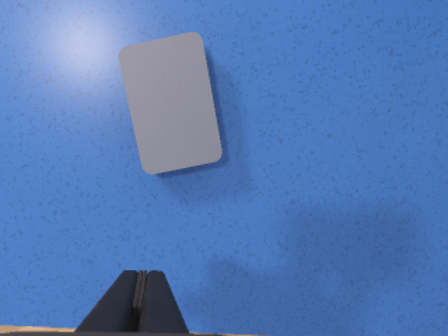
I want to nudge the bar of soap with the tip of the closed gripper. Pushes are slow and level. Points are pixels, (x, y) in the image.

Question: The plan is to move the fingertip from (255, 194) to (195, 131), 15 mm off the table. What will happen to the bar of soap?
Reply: It slides along with almost no turn.
